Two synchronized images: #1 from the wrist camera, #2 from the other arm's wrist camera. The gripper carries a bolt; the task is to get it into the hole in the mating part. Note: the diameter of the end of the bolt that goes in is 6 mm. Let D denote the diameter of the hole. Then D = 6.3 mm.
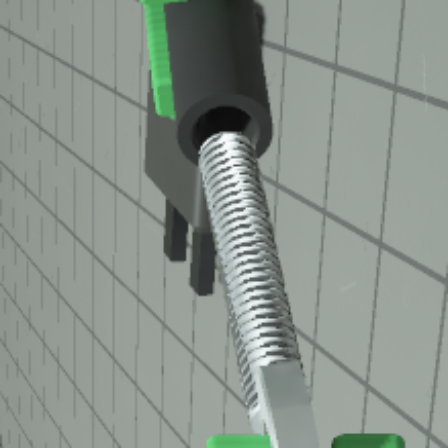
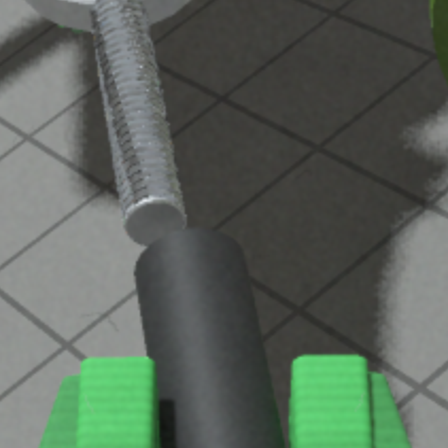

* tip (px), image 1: [226, 152]
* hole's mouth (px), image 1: [225, 133]
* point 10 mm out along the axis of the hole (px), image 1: [234, 201]
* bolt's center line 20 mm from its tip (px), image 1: [256, 299]
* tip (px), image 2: [155, 224]
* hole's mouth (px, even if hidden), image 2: [190, 268]
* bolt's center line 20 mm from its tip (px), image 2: [130, 85]
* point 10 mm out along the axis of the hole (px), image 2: [175, 188]
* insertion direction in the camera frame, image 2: [0.15, 0.85, -0.50]
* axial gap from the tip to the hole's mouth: 6 mm
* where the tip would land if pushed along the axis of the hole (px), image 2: [163, 270]
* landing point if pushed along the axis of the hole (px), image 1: [221, 115]

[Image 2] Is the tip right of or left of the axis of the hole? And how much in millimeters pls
2 mm left

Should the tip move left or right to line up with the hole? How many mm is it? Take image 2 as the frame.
2 mm right

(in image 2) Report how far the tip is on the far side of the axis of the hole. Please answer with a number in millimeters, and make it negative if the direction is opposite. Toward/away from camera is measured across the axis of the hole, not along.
0

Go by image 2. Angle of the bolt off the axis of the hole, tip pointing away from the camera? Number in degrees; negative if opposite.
-3

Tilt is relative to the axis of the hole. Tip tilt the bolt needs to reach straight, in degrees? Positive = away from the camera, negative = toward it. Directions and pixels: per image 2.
+3°
